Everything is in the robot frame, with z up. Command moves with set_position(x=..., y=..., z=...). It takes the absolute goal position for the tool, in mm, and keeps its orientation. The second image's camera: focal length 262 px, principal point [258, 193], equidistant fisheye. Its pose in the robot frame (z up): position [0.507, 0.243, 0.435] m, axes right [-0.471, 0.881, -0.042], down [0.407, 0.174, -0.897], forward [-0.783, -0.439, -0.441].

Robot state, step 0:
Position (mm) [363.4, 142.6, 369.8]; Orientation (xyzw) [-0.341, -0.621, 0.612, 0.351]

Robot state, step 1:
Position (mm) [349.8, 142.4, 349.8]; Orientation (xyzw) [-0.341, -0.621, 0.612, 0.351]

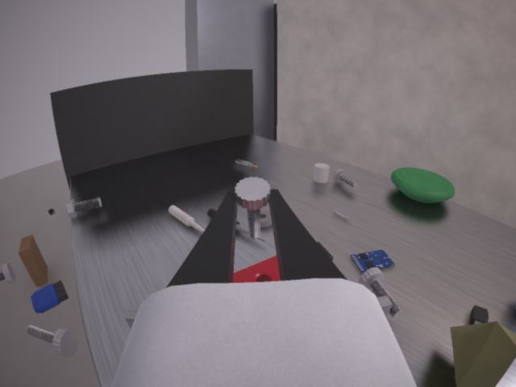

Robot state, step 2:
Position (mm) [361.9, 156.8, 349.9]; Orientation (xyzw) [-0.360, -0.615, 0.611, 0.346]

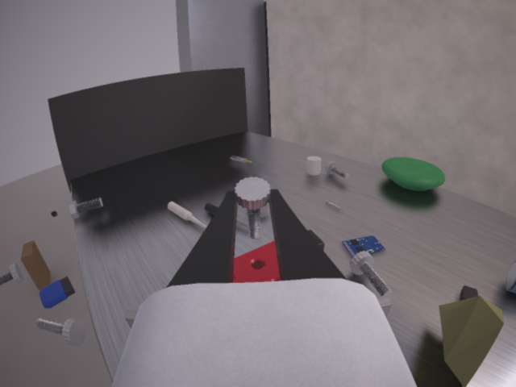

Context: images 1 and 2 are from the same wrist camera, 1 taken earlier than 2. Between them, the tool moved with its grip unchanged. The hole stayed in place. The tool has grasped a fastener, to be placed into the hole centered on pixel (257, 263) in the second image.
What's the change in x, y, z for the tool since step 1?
[12.1, 14.4, 0.1]
